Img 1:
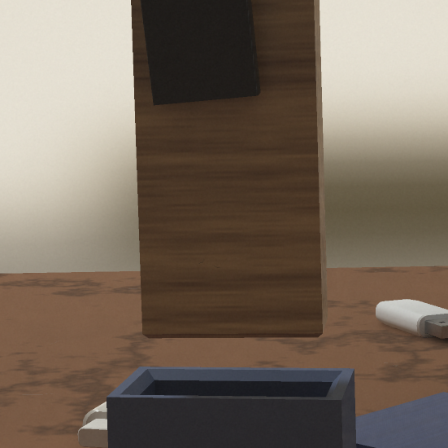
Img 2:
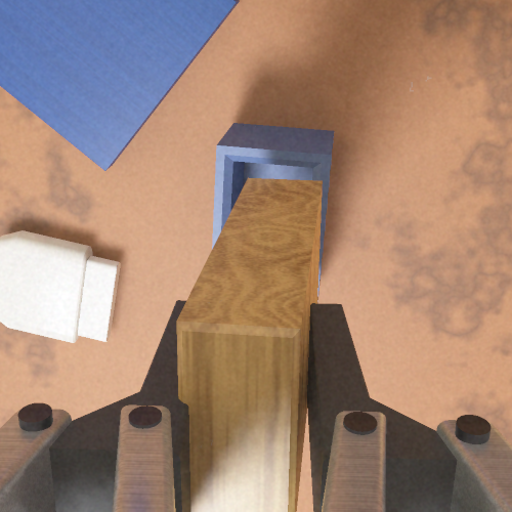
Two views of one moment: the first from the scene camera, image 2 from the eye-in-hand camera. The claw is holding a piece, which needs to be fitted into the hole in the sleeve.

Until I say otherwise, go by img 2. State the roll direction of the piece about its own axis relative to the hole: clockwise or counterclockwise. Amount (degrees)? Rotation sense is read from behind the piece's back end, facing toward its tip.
counterclockwise, 3°
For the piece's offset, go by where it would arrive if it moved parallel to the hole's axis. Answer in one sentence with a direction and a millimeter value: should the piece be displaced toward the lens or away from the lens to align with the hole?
It should be displaced 3 mm away from the lens.
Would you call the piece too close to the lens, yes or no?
Yes
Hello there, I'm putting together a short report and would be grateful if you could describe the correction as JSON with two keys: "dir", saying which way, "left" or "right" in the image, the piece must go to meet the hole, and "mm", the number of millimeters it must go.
{"dir": "left", "mm": 5}
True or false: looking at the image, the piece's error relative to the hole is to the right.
True
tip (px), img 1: (237, 330)
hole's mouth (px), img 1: (234, 382)
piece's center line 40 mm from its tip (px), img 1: (231, 131)
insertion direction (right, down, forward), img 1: [0.03, 1.00, 0.06]
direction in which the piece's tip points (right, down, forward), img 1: [0.03, 1.00, 0.06]
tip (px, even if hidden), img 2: (283, 248)
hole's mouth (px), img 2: (267, 237)
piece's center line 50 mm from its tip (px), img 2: (260, 340)
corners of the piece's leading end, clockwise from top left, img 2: (252, 181), (318, 183), (313, 312), (251, 309)
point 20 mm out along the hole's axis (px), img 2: (258, 265)
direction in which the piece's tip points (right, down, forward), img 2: [0.13, -0.32, 0.94]
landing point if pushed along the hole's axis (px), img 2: (287, 233)
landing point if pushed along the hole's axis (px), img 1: (239, 387)
